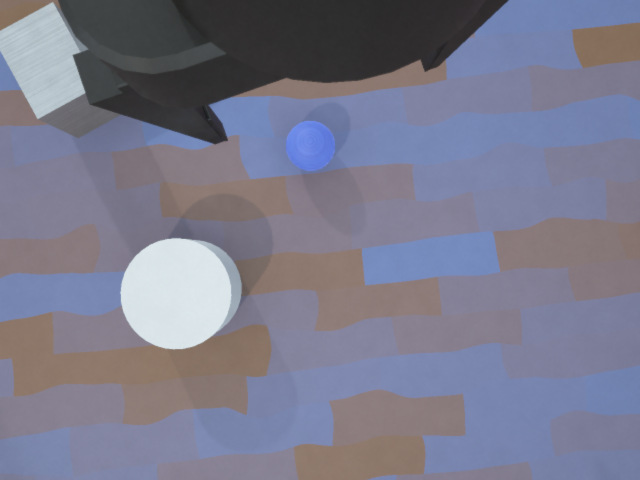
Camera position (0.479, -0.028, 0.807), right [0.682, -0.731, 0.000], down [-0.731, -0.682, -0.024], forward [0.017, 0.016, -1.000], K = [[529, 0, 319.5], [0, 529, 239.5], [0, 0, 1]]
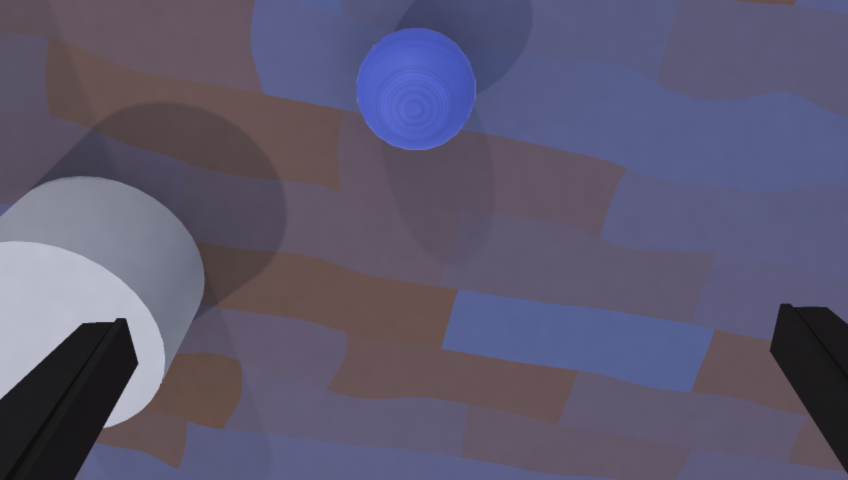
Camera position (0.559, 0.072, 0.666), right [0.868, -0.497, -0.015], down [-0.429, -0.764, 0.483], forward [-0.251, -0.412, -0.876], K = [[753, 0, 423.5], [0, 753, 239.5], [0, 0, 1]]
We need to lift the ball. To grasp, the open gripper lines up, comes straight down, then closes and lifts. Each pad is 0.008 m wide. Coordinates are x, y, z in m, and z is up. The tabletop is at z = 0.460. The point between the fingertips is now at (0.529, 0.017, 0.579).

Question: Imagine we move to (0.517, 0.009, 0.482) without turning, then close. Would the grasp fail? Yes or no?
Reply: Yes
